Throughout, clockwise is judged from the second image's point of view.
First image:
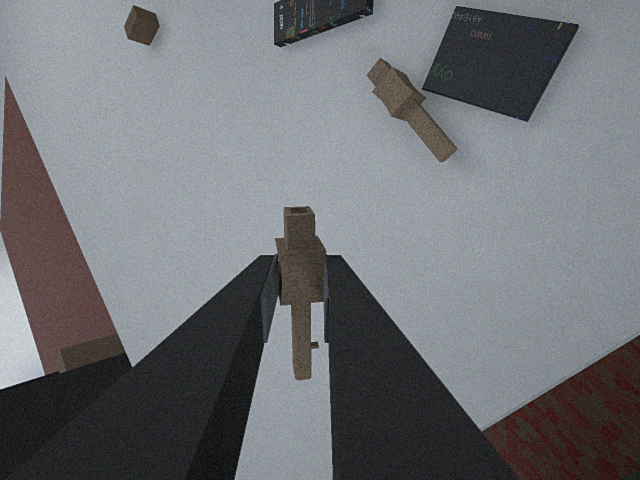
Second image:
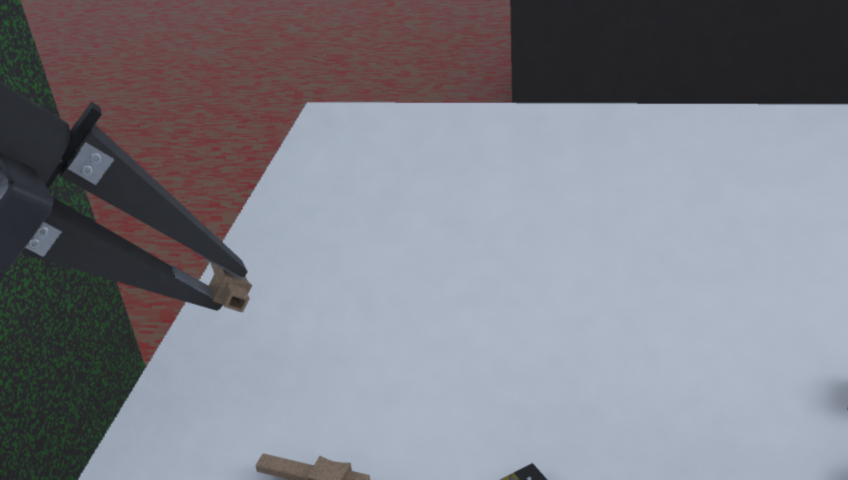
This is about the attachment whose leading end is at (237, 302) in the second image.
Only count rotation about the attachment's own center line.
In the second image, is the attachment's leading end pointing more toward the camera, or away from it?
toward

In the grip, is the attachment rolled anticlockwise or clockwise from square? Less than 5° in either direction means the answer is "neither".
anticlockwise
